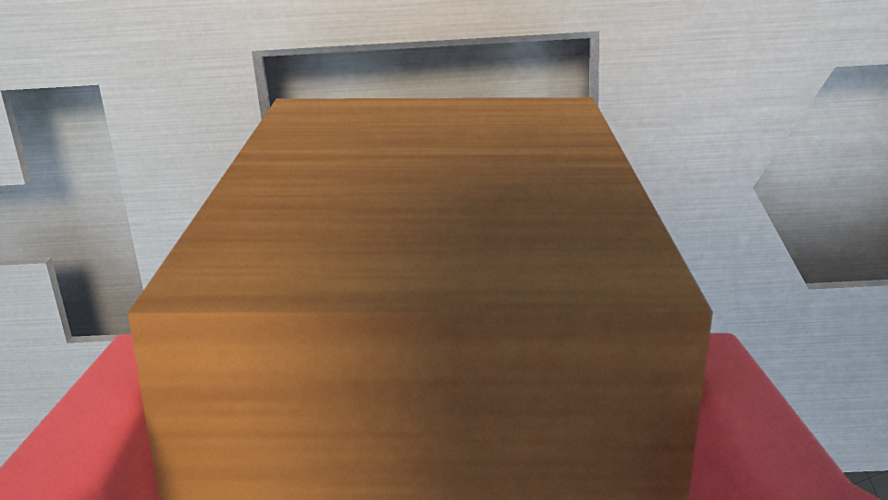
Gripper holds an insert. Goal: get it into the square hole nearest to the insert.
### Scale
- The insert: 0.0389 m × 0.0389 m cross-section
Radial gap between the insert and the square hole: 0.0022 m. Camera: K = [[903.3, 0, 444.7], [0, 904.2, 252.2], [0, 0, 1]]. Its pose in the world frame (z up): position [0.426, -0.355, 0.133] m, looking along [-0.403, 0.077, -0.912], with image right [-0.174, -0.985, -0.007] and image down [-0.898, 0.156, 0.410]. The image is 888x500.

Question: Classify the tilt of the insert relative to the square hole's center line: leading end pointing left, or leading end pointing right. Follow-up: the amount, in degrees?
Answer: 0 deg
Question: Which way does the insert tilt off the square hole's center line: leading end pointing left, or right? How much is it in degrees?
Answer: 0 deg
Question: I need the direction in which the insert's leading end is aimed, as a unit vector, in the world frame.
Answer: [0.00, 0.00, -1.00]
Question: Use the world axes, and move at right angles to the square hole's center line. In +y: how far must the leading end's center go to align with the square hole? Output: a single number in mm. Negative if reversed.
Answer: -0.1
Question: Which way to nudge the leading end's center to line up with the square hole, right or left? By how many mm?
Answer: Left, 0.3 mm
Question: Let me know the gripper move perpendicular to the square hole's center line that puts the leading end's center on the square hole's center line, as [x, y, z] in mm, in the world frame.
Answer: [2.0, -0.1, 0.0]
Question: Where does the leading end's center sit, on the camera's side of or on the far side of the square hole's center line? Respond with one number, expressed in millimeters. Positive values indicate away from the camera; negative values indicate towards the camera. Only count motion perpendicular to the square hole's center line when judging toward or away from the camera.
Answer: 1.9
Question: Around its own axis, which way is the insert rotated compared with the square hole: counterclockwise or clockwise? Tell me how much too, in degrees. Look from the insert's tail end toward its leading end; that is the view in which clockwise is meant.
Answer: Clockwise, 3 deg
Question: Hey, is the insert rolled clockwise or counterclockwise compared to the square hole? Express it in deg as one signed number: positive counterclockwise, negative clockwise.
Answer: -3
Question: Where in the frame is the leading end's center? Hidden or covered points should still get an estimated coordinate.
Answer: (436, 243)
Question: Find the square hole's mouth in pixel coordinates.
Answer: (435, 204)
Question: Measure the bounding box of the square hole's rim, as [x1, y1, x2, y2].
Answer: [260, 39, 591, 345]
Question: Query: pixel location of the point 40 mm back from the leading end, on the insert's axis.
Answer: (428, 419)
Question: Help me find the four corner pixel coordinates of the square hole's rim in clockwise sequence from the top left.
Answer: (260, 58), (591, 39), (589, 332), (300, 345)
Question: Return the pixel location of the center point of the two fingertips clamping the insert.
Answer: (426, 439)
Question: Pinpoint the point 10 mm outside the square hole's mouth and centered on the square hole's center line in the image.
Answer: (434, 231)
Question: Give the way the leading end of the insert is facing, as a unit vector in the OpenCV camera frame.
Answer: [0.01, -0.41, 0.91]
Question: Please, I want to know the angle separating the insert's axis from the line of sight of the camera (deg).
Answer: 24 deg
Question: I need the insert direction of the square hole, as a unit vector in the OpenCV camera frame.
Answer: [0.01, -0.41, 0.91]
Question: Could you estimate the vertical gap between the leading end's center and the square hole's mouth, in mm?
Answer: 9.2 mm
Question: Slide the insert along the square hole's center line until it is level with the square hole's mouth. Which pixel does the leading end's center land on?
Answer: (437, 216)
